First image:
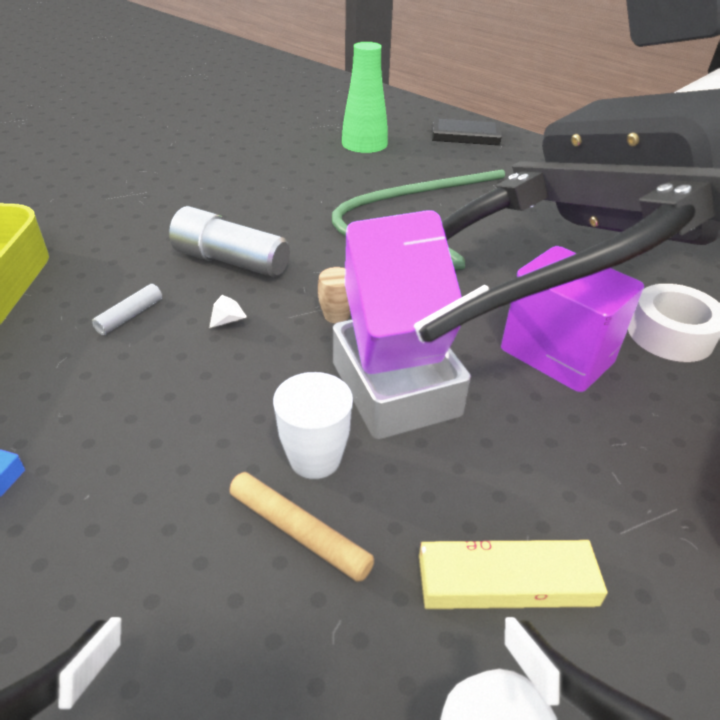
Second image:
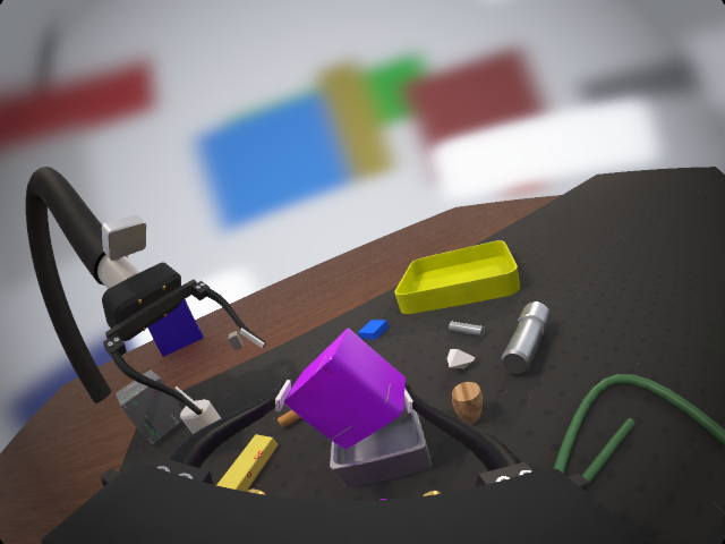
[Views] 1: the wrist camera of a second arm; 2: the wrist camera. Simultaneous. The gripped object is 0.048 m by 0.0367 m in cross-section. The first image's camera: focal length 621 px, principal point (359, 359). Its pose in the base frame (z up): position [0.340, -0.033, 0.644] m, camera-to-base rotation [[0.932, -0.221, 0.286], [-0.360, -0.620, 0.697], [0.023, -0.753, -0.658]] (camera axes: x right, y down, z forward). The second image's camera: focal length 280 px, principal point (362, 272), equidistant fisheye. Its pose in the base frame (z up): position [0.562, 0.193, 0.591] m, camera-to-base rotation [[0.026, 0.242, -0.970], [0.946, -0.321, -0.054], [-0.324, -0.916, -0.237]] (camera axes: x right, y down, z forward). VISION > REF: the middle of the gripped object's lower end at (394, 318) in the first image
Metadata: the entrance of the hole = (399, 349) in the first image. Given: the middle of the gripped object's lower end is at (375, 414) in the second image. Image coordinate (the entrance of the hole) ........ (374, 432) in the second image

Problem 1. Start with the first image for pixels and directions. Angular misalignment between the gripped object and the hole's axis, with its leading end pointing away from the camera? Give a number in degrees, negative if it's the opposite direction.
30.1
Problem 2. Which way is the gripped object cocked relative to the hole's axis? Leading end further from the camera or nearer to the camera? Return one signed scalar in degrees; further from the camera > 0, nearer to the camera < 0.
30.1
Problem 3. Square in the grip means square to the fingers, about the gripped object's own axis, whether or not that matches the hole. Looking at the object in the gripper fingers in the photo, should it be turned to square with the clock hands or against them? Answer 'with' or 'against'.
against
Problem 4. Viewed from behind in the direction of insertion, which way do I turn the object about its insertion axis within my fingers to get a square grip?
Anticlockwise
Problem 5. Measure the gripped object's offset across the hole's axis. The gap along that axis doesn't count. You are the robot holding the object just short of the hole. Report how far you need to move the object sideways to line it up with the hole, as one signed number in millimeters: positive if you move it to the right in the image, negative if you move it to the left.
+3.4 mm
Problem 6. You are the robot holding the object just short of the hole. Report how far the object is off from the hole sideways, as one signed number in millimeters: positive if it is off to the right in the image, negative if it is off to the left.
-3.4 mm
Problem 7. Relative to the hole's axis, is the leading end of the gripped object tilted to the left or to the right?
left
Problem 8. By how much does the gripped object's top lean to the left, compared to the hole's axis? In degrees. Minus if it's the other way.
-3.7
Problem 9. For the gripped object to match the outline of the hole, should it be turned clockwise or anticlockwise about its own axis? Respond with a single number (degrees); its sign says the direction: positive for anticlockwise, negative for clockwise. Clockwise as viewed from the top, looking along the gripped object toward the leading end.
9.2
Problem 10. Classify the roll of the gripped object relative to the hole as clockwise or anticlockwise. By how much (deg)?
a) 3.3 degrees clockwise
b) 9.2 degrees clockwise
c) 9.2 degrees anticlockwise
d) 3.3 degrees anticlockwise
b
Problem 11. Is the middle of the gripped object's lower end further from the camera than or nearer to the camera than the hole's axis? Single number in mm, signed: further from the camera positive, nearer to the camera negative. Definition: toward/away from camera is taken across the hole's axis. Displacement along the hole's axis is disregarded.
4.4
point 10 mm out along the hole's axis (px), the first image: (400, 332)
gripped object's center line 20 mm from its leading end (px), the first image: (398, 299)
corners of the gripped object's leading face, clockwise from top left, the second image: (355, 413), (405, 375), (402, 414), (343, 451)
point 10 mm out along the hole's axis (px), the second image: (368, 422)
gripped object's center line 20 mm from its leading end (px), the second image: (350, 394)
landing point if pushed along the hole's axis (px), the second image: (382, 429)
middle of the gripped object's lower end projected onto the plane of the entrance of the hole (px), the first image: (392, 342)
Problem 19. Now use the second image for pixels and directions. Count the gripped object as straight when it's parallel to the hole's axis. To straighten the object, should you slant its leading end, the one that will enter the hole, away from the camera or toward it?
away
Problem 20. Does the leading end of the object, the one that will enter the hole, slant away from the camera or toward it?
toward
